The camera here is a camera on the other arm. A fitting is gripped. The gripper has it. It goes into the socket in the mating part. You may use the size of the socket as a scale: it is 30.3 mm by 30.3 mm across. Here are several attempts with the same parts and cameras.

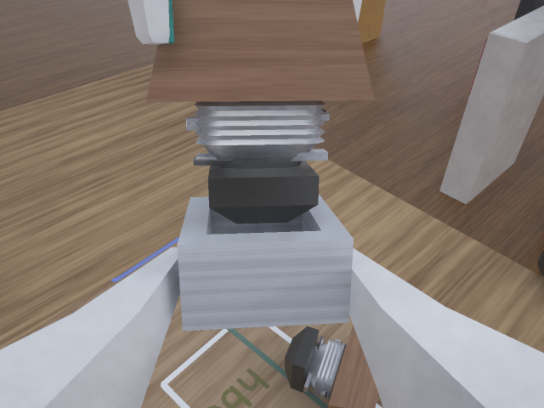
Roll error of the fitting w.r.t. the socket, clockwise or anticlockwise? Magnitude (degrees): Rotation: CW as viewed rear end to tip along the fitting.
0°
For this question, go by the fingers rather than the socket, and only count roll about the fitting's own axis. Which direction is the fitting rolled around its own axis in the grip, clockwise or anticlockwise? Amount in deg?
Clockwise, 28°
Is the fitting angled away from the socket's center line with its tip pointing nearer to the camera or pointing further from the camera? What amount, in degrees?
0°
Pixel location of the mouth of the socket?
[260, 215]
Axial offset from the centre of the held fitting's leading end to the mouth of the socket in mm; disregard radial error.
0.2 mm

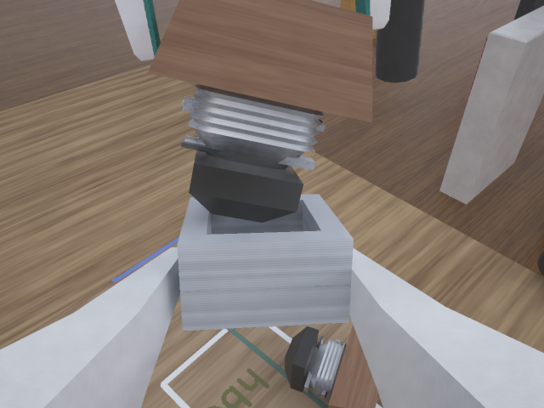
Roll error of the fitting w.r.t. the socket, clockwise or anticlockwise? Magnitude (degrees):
Anticlockwise, 1°
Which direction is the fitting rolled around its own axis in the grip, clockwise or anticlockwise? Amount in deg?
Anticlockwise, 1°
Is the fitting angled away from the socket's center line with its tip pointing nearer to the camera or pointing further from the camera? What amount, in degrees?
Further, 1°
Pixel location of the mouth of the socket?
[260, 215]
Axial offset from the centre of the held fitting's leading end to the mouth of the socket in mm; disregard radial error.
1.9 mm

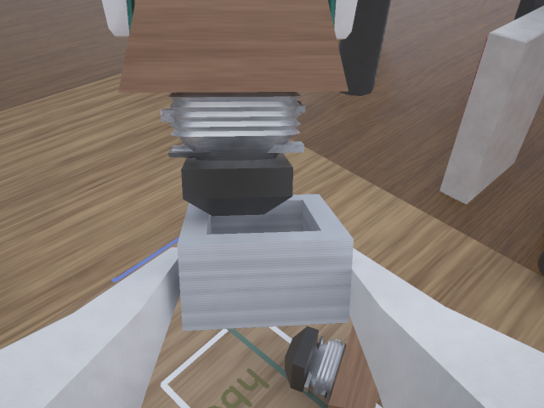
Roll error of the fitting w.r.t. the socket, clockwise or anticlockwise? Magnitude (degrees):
0°
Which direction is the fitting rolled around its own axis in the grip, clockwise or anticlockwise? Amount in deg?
Clockwise, 5°
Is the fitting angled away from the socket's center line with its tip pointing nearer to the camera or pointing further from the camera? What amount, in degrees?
0°
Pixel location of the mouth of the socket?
[260, 215]
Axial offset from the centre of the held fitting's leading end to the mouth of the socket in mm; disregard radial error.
2.3 mm

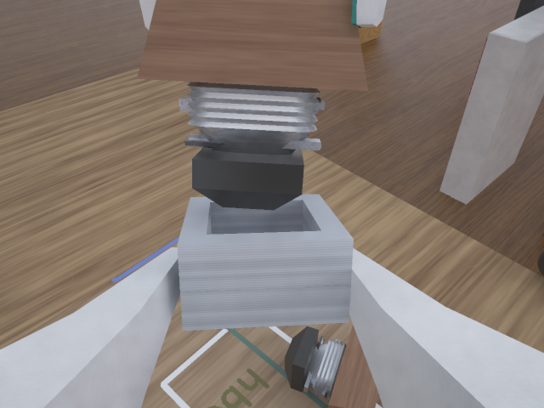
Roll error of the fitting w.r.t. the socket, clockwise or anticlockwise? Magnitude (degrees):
Clockwise, 7°
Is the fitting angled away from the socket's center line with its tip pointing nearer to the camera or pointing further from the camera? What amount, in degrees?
Further, 1°
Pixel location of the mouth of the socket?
[260, 215]
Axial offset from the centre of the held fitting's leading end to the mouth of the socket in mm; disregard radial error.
4.3 mm

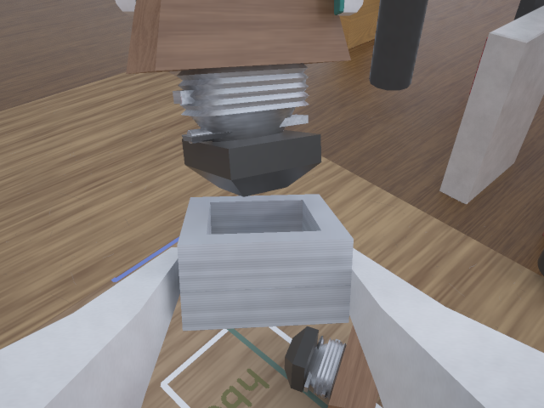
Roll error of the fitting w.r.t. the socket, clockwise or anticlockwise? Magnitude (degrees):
Anticlockwise, 28°
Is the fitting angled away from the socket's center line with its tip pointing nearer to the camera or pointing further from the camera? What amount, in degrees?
0°
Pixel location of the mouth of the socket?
[260, 215]
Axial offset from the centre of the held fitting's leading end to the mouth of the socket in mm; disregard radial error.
8.5 mm

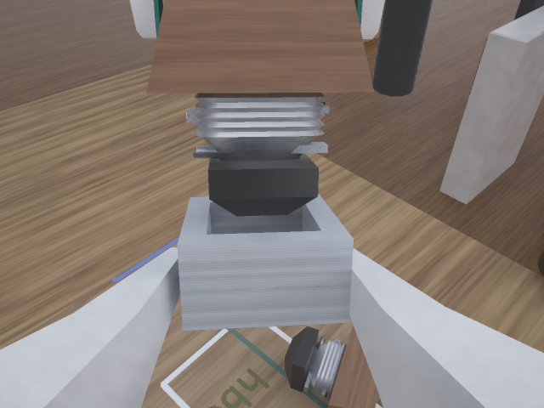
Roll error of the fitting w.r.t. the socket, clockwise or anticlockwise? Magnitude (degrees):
0°
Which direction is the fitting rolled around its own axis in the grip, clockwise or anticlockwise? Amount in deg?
0°
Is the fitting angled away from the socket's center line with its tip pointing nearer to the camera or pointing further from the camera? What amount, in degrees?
0°
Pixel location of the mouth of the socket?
[260, 215]
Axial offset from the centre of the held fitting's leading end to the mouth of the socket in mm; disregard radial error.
2.1 mm

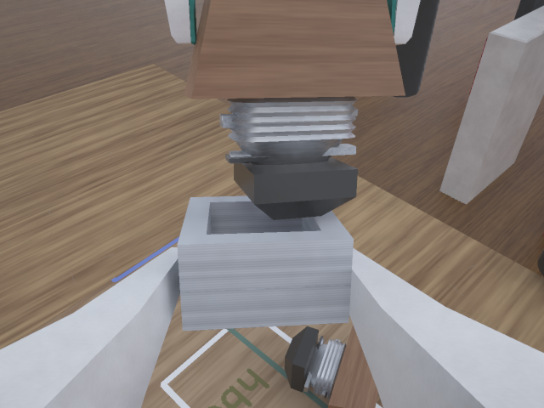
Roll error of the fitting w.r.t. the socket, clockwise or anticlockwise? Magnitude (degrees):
Anticlockwise, 10°
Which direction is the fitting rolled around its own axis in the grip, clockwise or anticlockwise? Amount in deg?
Anticlockwise, 10°
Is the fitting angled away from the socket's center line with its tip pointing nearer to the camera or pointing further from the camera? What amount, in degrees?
0°
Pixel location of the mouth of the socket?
[260, 215]
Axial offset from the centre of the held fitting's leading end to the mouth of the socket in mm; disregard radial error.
1.0 mm

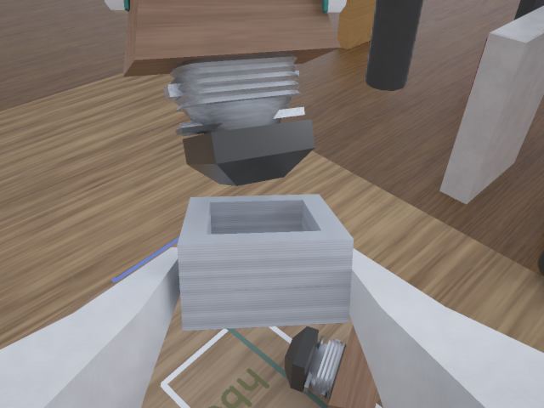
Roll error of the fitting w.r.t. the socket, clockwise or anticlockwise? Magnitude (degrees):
Anticlockwise, 20°
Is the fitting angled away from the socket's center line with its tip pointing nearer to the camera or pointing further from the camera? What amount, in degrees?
Nearer, 8°
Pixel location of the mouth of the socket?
[260, 215]
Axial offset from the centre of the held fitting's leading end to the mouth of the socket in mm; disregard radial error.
10.3 mm
